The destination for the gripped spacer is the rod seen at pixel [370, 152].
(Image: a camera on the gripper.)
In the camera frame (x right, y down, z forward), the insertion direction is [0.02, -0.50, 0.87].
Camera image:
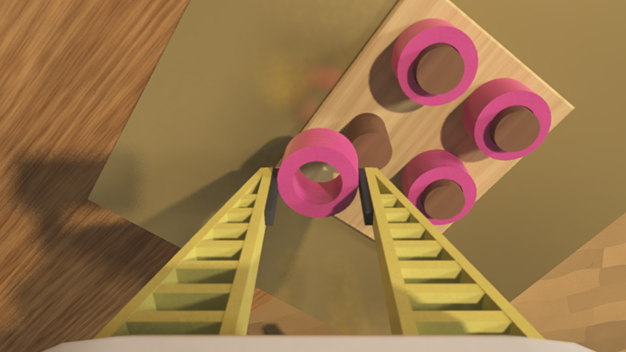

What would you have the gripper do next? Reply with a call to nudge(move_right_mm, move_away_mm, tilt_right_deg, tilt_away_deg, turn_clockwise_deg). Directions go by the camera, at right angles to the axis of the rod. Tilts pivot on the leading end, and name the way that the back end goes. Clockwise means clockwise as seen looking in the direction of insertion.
nudge(18.1, -1.0, 3, 1, 0)
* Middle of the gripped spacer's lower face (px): (320, 162)
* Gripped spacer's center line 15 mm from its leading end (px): (317, 182)
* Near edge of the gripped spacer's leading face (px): (316, 127)
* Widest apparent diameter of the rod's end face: 43 px
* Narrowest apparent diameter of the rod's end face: 38 px
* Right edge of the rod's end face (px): (392, 151)
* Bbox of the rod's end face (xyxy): [349, 133, 392, 171]
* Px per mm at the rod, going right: 2.8
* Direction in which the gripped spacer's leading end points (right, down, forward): [0.07, -0.49, 0.87]
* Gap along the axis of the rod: 2.3 mm
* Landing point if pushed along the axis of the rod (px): (320, 159)
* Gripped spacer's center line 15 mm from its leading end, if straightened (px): (319, 182)
